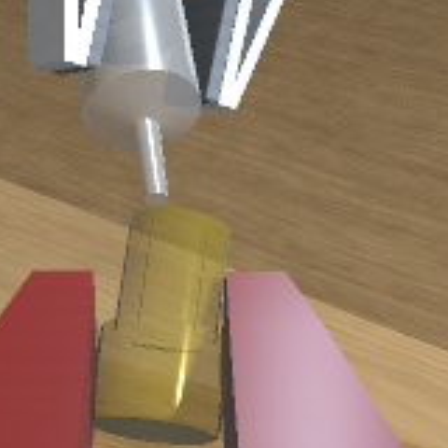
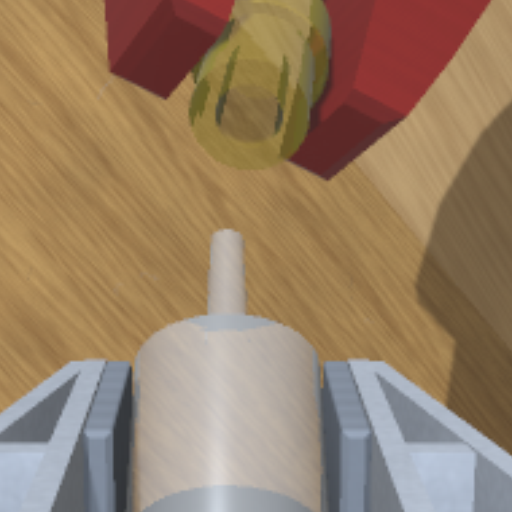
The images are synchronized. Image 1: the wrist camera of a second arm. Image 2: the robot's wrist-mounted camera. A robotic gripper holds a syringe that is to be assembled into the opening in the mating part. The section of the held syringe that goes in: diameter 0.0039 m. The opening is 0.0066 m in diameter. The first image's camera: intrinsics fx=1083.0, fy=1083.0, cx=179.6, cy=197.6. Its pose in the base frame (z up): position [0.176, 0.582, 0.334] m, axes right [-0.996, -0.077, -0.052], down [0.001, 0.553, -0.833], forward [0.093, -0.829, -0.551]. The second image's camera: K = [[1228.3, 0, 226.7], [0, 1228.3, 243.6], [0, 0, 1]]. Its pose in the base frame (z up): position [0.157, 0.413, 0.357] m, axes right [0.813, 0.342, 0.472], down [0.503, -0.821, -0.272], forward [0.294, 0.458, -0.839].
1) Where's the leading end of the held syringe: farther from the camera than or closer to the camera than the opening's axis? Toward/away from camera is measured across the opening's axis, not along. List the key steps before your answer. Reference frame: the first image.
The first image: tip at [156, 199], opening at [179, 226]
The second image: tip at [227, 240], opening at [248, 116]
Let g be the gap along the axis, d the offset away from the first image's camera, and s the offset to the right in the first image
s ≈ -3.3 mm
In the first image it looks 3.0 mm out along the axis: 0.93 g - 0.36 d = 3.0
In the second image it looks 12.0 mm out along the axis: 0.41 g + 0.87 d - 0.27 s = 12.0
Solving: g = 6.9 mm, d = 9.5 mm
Final answer: Farther
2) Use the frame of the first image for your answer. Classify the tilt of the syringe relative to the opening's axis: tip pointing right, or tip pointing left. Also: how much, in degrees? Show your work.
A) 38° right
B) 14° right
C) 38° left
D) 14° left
Tip at [156, 199]
30 mm back along its center line: [130, 34]
If it were straight, that would be at [184, 0]
The difference has a component of 50.3 px left
At about 7.09 px/mm, that's 50.3 / 7.09 = 7.1 mm
Its back end leans asin(7.1 / 30) = 14° that way, so its tip points right
Final answer: B
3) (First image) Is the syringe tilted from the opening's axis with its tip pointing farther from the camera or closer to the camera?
Closer
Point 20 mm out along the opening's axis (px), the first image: [199, 77]
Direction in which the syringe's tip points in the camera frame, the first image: [0.13, 0.79, -0.59]
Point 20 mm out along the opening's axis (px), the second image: [228, 213]
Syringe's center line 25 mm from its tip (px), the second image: [227, 468]
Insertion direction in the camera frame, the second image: [0.10, -0.49, 0.87]
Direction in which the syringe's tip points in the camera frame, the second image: [0.00, -0.76, 0.65]
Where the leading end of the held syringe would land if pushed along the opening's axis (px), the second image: [233, 207]
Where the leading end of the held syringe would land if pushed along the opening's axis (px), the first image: [148, 250]
